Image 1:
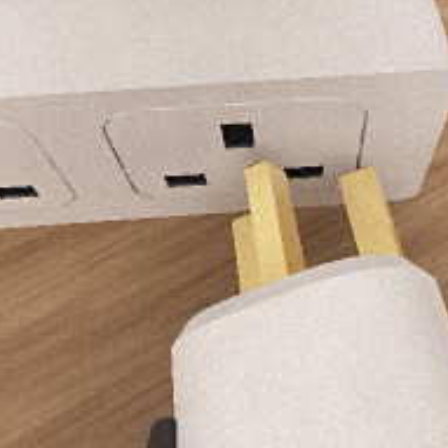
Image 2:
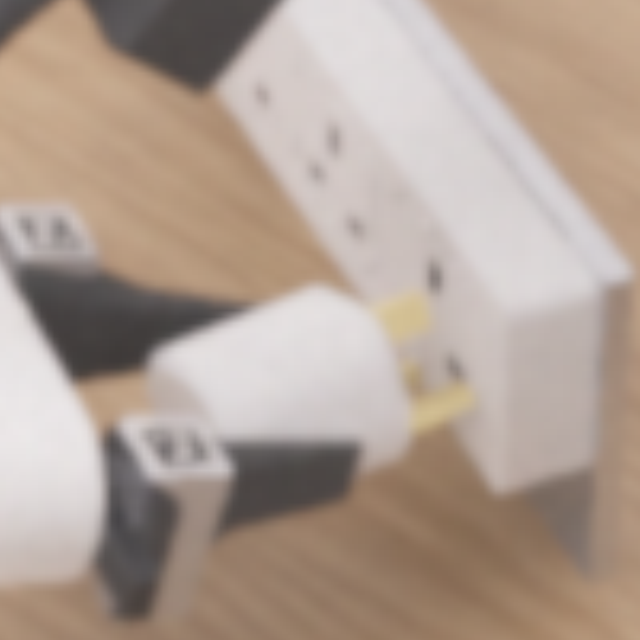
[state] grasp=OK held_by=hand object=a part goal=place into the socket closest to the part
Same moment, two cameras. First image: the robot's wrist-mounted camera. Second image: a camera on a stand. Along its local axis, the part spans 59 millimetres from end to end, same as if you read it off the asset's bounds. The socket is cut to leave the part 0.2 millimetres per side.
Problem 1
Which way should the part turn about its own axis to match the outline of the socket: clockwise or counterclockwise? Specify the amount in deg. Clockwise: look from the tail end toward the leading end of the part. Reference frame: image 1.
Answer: Clockwise, 23 deg
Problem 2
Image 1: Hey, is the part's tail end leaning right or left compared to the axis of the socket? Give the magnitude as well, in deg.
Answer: Right, 9 deg
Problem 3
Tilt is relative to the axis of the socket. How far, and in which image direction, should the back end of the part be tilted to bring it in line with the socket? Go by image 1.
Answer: 9° to the left
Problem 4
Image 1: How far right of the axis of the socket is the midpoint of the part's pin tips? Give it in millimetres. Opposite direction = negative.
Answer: 7.2
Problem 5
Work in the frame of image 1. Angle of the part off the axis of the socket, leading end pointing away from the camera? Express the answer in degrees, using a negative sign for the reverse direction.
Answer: 0
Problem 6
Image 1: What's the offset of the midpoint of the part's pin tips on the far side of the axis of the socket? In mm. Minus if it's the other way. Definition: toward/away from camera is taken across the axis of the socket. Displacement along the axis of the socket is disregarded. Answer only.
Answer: 2.4
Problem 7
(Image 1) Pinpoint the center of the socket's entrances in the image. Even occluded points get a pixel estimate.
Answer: (241, 155)
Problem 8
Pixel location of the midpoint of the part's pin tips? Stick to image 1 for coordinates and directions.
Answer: (283, 181)
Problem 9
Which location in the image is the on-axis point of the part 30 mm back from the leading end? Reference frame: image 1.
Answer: (330, 413)
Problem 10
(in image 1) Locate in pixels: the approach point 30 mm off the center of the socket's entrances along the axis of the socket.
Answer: (241, 382)
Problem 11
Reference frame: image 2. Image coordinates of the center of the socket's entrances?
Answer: (434, 306)
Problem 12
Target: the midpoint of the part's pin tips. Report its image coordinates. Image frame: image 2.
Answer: (432, 340)
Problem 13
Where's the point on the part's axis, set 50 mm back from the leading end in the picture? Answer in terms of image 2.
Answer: (231, 426)
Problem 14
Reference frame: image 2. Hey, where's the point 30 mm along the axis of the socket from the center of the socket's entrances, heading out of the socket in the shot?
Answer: (305, 343)
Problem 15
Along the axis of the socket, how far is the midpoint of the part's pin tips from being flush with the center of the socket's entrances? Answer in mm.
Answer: 3.8 mm
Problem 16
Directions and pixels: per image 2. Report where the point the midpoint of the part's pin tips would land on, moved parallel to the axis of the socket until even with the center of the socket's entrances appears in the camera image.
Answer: (448, 335)
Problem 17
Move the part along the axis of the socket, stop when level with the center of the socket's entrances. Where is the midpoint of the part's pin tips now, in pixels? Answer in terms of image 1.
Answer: (282, 158)
